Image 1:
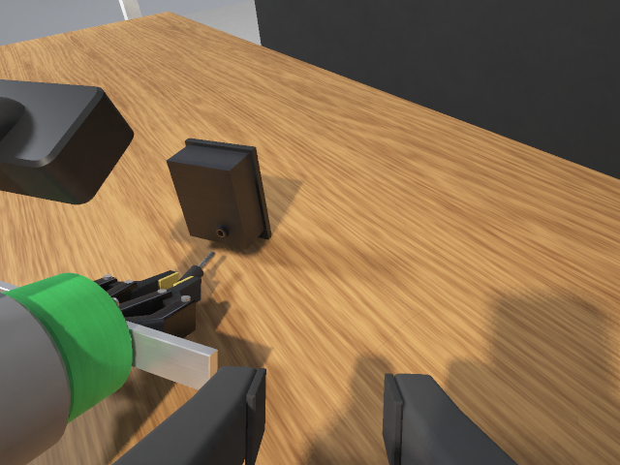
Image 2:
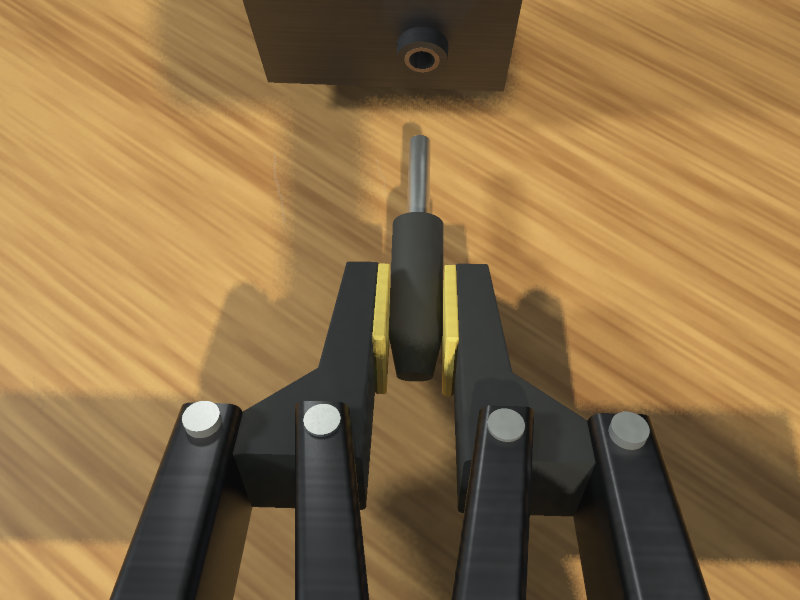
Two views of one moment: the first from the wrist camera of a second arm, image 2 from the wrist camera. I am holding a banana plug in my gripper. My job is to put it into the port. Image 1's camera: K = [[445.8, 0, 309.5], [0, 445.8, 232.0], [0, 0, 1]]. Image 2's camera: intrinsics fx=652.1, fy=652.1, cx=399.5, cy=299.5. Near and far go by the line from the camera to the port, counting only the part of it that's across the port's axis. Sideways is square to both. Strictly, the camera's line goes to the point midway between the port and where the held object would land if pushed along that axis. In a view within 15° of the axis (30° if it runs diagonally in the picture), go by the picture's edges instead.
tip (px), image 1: [213, 253]
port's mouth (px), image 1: [220, 233]
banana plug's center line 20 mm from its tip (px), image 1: [195, 272]
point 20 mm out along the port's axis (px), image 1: [202, 252]
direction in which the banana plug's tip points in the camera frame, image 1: [0.39, -0.56, 0.73]
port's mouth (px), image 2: [422, 60]
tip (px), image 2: [419, 139]
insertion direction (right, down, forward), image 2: [0.06, -0.93, 0.35]
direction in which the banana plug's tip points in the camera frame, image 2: [0.03, -0.93, 0.37]
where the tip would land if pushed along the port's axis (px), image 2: [422, 89]
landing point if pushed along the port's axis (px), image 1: [223, 243]
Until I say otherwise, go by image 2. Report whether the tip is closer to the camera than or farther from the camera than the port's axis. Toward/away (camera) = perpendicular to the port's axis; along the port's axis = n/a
farther
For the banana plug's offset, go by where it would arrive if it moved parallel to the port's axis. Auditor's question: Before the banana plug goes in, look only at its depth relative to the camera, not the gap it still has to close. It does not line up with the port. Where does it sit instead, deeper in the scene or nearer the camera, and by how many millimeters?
Deeper in the scene, 8.0 mm
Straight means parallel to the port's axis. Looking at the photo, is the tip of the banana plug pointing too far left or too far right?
It's pointing too far left.
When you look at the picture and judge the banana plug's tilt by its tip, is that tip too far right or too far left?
The tip is too far left.
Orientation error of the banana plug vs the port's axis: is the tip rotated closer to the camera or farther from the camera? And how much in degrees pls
farther, 1.4°
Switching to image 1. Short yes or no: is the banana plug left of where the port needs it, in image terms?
No
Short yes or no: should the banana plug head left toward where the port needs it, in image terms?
Yes
